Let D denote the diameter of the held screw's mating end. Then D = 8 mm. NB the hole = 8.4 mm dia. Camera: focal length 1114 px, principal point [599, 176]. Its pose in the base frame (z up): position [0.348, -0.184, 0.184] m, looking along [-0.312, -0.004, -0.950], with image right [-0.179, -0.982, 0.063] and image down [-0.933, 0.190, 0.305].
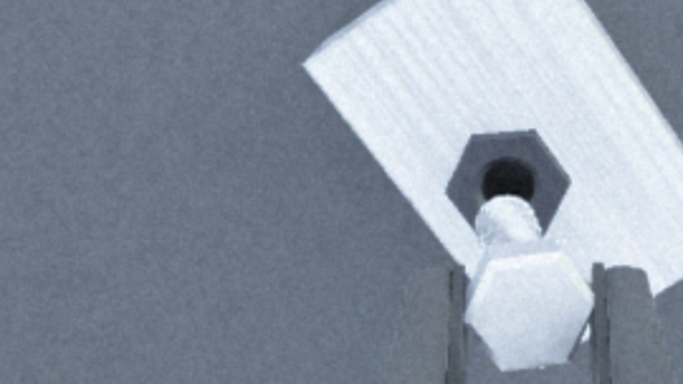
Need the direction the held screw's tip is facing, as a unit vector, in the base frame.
[0.00, 0.12, -0.99]
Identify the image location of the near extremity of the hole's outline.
[509, 163]
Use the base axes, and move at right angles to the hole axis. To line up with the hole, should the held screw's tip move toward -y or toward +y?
+y
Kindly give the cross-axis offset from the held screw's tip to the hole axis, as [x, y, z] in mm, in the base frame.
[-5.0, 1.1, 0.0]
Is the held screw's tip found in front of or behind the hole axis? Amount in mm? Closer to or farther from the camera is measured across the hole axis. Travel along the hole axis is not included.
in front, 5 mm
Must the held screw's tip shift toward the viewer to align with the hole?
no
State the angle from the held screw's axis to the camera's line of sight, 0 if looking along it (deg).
19°
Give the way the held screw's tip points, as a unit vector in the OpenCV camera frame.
[-0.17, -0.28, 0.94]
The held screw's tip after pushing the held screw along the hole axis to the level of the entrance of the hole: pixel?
[508, 157]
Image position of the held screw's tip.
[505, 225]
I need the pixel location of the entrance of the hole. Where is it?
[508, 189]
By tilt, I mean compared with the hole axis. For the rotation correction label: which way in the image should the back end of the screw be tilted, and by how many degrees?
Left, 6°
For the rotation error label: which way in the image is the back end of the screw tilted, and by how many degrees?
Right, 6°
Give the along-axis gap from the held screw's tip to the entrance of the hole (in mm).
30 mm
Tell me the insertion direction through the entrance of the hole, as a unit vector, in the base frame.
[0.00, 0.00, -1.00]
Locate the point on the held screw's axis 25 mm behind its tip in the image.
[527, 300]
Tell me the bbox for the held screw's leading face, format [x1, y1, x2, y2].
[475, 196, 535, 253]
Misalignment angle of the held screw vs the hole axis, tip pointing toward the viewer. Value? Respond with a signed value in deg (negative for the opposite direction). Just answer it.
-2
